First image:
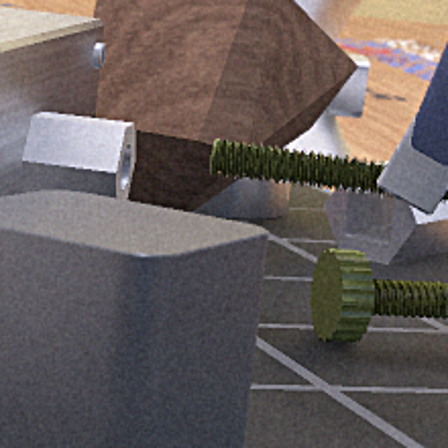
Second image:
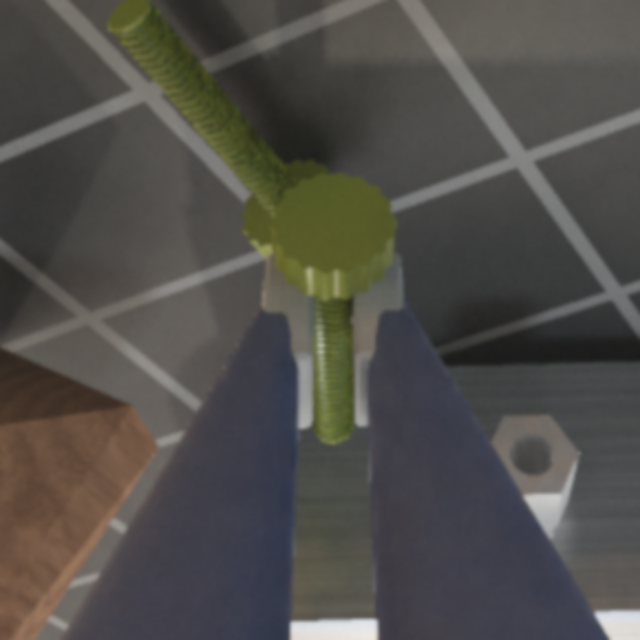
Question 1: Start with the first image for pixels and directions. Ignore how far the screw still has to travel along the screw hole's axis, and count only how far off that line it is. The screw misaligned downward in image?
No
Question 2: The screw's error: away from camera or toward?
Away from the camera.
